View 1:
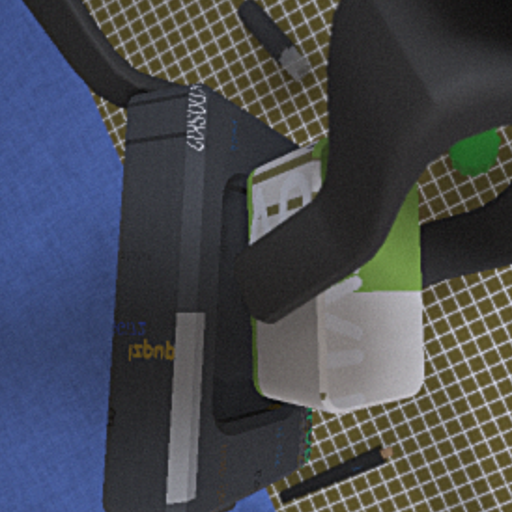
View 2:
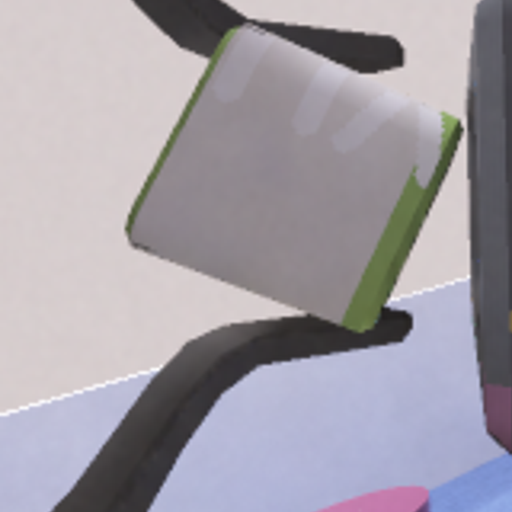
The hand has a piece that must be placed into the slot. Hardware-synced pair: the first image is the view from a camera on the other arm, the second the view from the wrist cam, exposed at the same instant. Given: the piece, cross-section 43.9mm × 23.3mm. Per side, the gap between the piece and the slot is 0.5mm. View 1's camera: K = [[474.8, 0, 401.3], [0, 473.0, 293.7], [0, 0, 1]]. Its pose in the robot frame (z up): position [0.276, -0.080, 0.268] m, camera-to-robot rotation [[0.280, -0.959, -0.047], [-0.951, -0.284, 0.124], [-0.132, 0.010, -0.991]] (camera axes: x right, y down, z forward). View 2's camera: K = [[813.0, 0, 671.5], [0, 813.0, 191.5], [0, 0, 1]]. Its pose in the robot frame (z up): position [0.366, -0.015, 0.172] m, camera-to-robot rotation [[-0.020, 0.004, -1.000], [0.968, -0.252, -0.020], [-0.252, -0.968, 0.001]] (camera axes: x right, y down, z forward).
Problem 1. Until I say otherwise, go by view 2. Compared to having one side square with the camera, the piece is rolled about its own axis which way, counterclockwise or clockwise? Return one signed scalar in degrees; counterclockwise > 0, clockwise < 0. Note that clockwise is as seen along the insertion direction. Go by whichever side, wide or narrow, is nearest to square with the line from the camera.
1
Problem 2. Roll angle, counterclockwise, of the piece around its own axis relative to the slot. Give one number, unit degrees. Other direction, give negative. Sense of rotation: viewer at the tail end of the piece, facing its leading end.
5
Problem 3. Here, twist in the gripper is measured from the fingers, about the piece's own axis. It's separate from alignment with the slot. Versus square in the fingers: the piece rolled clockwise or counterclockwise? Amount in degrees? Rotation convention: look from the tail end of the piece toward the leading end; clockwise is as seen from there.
counterclockwise, 4 degrees
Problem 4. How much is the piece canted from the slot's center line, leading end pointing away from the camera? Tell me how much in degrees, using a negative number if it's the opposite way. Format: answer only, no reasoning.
1
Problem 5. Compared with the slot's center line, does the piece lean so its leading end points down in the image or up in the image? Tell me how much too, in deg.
down, 25 degrees
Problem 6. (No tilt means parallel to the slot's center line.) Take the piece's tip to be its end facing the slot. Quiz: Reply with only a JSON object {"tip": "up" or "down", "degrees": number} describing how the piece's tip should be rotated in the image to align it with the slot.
{"tip": "up", "degrees": 25}
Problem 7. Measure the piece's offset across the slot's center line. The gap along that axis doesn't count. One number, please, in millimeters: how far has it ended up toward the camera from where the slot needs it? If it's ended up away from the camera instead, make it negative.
+5 mm
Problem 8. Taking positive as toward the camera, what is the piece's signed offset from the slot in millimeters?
+5 mm
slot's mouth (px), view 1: (267, 304)
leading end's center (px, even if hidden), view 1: (302, 282)
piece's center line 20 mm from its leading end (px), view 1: (365, 276)
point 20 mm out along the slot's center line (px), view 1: (356, 305)
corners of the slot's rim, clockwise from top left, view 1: (231, 177), (303, 209), (295, 407), (218, 428)
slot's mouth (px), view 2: (472, 206)
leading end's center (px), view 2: (419, 229)
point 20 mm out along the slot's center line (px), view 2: (305, 211)
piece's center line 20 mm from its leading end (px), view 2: (254, 161)
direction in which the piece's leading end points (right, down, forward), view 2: [0.88, 0.41, 0.24]
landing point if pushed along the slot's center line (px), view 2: (474, 227)
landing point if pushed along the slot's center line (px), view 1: (275, 282)
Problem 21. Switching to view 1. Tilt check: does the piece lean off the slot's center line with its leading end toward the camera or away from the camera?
away
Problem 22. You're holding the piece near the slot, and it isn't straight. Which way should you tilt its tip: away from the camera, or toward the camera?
toward
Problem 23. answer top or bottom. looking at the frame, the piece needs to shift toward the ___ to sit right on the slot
bottom
